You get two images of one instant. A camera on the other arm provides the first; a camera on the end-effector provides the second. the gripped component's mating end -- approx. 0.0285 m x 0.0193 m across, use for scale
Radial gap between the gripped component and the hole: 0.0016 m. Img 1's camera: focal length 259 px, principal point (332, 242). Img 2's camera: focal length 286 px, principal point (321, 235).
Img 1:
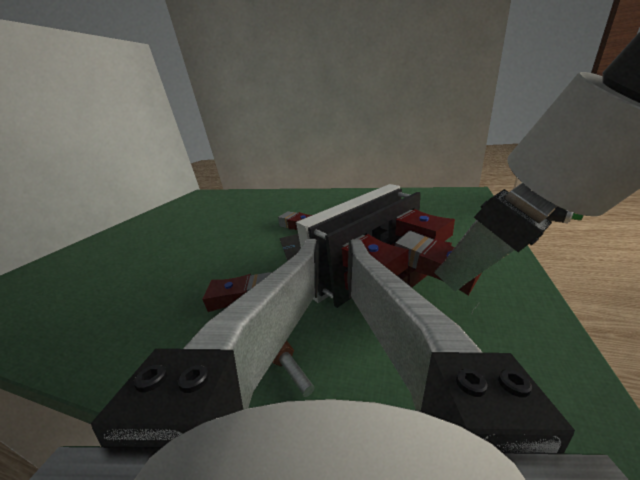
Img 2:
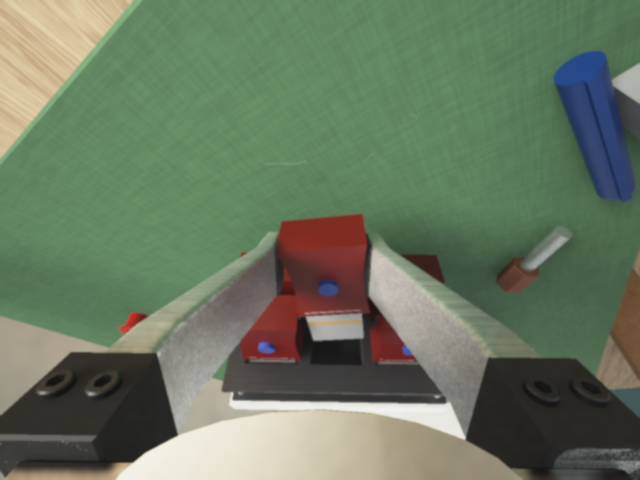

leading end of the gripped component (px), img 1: (401, 244)
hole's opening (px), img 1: (382, 234)
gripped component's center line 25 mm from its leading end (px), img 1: (424, 253)
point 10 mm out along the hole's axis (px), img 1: (390, 237)
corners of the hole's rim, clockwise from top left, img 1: (372, 230), (392, 220), (391, 238), (373, 249)
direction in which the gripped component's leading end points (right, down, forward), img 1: [-0.76, -0.36, 0.55]
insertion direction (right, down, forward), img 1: [-0.65, -0.30, 0.70]
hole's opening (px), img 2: (336, 345)
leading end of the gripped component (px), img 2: (338, 324)
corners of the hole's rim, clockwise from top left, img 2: (312, 327), (359, 328), (362, 363), (311, 362)
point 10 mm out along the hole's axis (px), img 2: (337, 339)
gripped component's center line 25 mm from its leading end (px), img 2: (333, 300)
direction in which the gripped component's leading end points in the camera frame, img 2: [0.14, 0.74, 0.66]
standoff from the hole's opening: 23.9 mm
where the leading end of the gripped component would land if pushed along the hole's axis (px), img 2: (336, 339)
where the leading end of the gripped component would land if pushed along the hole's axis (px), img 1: (382, 237)
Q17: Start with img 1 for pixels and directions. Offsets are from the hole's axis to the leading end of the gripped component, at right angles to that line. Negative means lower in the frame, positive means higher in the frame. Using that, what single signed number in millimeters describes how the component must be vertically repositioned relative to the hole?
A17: +2.9 mm
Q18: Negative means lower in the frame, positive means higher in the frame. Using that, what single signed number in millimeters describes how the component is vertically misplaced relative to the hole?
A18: -2.9 mm
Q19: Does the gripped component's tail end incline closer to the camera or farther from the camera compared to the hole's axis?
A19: farther
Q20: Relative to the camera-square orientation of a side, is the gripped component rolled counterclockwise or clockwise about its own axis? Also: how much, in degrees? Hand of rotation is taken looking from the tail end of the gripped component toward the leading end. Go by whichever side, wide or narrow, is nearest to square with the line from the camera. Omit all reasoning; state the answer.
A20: 36° counterclockwise
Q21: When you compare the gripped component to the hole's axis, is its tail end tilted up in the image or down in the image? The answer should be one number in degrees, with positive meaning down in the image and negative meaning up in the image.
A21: 2
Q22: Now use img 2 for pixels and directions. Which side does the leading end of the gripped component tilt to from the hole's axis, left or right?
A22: right
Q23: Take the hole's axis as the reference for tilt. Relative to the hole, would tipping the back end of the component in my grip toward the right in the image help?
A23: Yes
